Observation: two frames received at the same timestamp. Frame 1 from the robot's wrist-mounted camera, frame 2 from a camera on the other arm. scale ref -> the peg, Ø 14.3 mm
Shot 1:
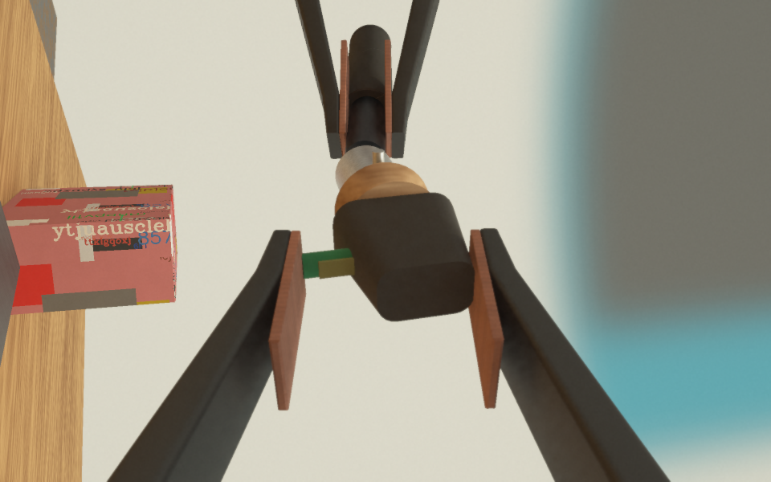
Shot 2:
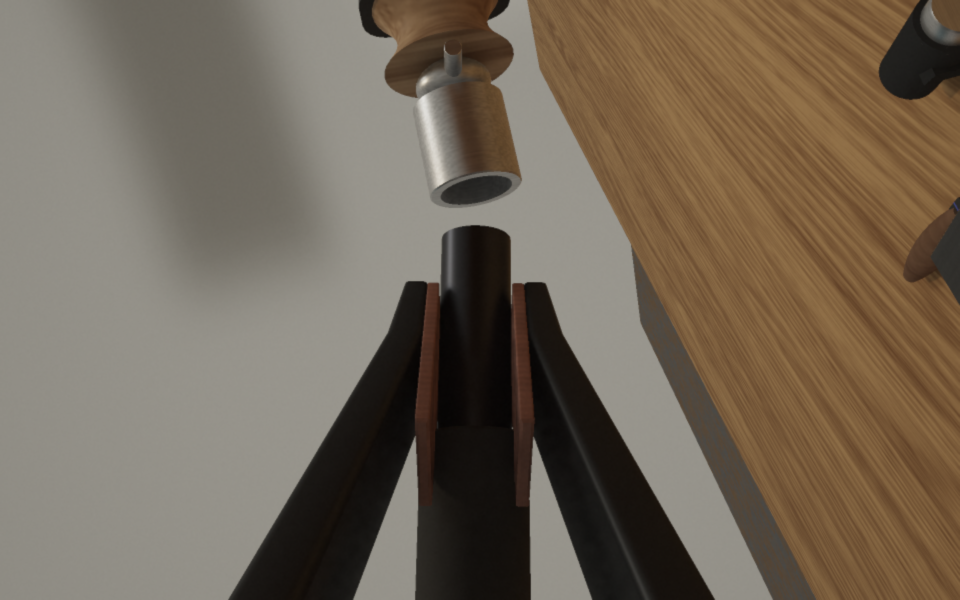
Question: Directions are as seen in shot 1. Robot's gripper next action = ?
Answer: Swing the gripped attachment's back end 12° to the left and 8° away from the viewer, pivoting on its leading end. Then push it straight on.
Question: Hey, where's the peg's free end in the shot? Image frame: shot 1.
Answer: x=365, y=159
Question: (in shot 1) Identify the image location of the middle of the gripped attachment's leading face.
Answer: x=364, y=173
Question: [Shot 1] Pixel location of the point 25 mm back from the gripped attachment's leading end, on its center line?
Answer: x=379, y=202
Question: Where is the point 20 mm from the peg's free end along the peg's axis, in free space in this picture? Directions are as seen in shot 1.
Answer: x=363, y=187
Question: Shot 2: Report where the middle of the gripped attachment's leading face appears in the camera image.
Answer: x=476, y=190
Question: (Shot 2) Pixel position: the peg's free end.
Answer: x=476, y=239
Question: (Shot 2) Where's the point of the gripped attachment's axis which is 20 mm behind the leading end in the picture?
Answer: x=457, y=105
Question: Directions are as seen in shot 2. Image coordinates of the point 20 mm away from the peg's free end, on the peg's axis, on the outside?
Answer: x=476, y=154
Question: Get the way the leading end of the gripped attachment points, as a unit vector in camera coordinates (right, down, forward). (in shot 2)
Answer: [0.20, 0.95, -0.22]
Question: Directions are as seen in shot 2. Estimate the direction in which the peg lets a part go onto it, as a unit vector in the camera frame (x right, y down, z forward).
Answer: [0.00, 0.94, -0.34]
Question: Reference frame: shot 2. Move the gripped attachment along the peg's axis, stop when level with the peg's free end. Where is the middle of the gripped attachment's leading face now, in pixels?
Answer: x=476, y=239
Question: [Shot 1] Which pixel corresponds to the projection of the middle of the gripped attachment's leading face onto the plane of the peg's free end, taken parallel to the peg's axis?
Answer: x=365, y=158
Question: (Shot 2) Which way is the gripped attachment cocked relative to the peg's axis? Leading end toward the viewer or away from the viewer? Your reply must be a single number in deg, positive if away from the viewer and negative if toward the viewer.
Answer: 7
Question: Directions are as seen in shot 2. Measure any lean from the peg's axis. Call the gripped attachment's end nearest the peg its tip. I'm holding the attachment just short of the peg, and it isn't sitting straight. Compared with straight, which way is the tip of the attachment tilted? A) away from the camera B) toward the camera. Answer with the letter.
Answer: A
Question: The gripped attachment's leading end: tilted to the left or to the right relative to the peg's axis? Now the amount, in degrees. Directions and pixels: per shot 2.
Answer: 12° right
